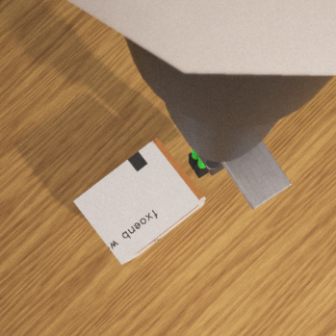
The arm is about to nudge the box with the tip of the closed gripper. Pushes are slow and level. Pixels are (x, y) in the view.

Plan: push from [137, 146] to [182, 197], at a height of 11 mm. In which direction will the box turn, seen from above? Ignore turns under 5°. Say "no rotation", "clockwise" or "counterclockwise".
clockwise
